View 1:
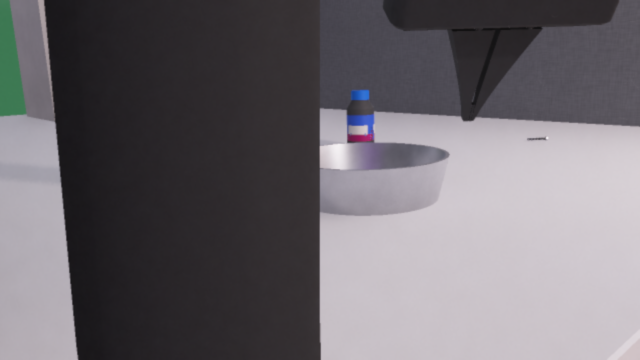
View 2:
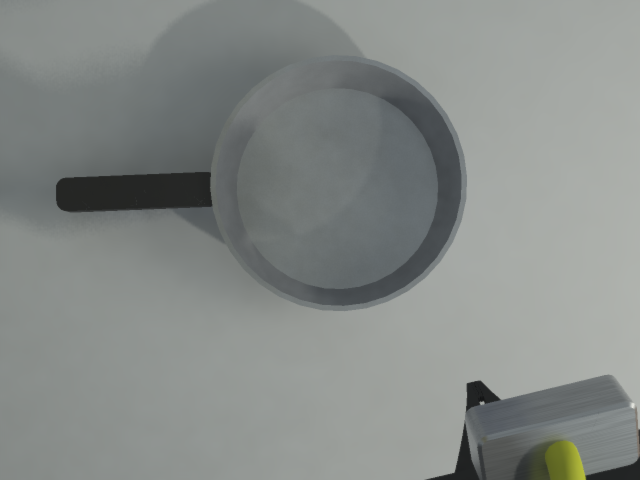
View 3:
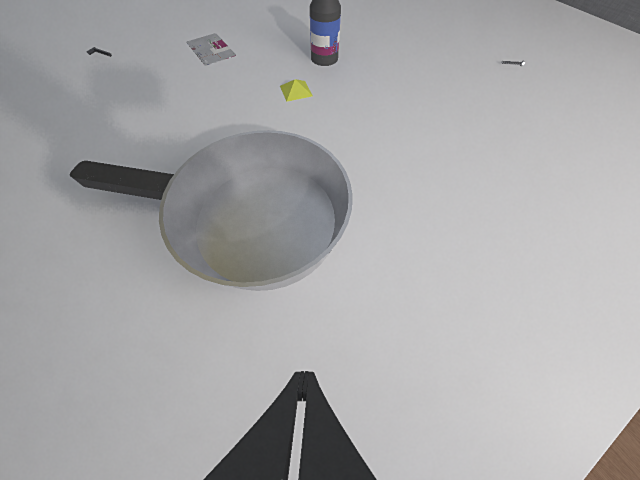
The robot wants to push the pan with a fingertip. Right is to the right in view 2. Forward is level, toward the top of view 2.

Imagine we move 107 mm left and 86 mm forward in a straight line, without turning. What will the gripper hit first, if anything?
Nothing
